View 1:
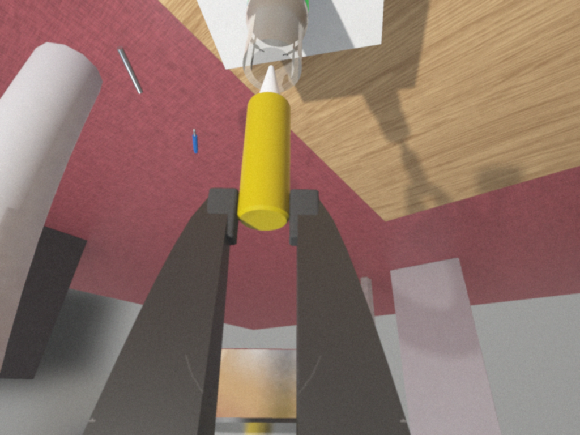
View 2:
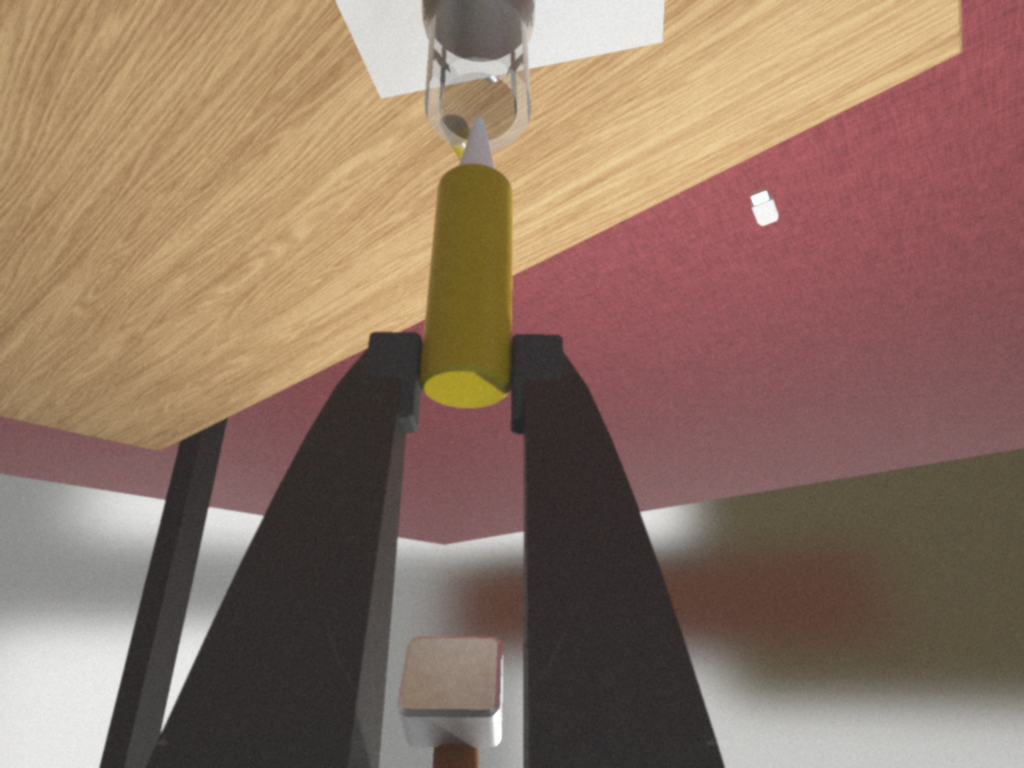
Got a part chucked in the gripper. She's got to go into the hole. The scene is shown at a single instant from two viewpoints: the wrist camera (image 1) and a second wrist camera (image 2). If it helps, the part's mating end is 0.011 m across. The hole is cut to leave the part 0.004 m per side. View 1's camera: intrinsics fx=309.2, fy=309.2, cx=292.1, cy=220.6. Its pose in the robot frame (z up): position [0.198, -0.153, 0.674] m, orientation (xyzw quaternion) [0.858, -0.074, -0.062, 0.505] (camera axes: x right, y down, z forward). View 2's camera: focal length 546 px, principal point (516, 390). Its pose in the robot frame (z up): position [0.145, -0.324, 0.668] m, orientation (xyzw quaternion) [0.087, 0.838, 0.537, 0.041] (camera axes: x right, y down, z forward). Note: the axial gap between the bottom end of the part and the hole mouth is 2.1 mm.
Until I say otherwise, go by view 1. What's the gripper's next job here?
It's lined up and straight, so slide it straight in.
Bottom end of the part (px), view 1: (271, 67)
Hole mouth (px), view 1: (272, 68)
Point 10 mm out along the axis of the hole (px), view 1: (270, 83)
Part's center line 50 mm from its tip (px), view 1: (266, 161)
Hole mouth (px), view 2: (478, 109)
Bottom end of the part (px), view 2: (479, 121)
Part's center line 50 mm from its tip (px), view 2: (470, 285)
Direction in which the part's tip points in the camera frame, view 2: [0.00, -0.89, 0.45]
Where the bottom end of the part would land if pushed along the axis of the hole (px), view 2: (479, 115)
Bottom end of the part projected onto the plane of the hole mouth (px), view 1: (271, 64)
